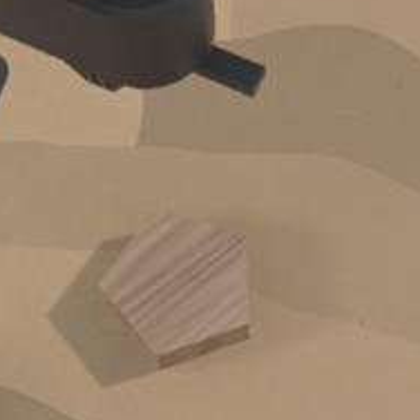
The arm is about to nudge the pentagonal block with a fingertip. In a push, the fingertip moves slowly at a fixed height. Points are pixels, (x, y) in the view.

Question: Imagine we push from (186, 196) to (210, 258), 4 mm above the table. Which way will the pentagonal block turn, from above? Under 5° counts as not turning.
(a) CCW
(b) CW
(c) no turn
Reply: b
